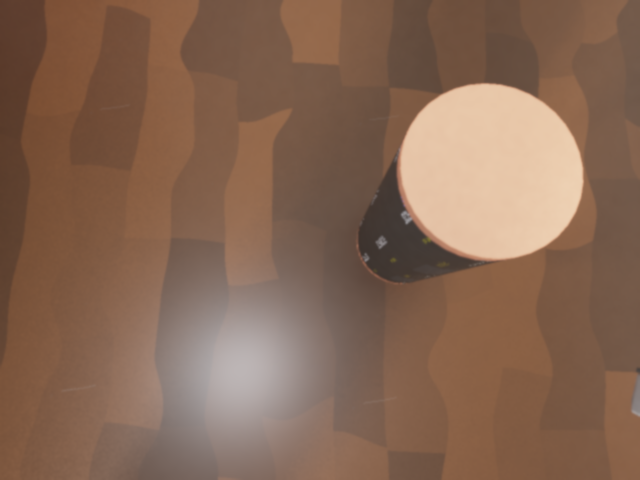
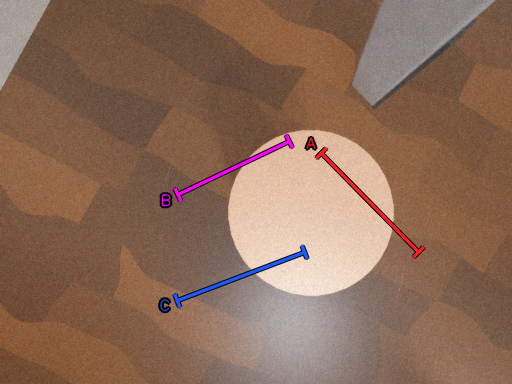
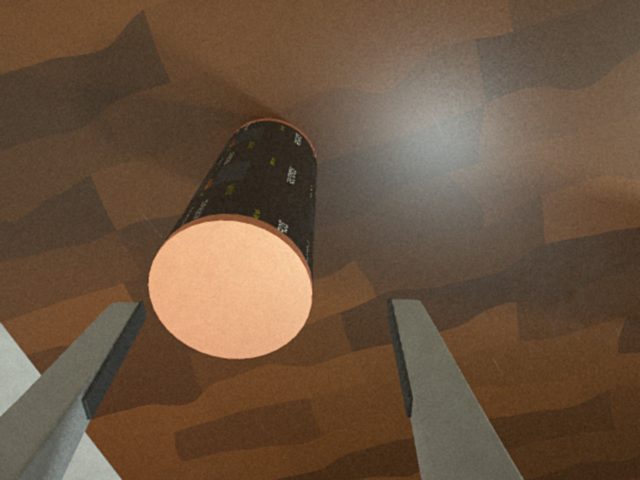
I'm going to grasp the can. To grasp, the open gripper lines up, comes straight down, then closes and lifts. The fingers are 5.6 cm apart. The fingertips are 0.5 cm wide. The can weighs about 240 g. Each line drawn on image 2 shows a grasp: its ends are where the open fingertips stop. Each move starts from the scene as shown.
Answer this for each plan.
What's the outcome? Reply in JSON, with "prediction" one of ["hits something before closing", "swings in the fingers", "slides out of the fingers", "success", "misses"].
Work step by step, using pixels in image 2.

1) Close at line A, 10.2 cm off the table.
Open fingertips: (321, 153) and (418, 252)
Way in: a finger hits the can at (331, 142).
Answer: {"prediction": "hits something before closing"}

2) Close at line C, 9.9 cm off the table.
Open fingertips: (177, 300) and (304, 252)
Way in: a finger hits the can at (316, 258).
Answer: {"prediction": "hits something before closing"}
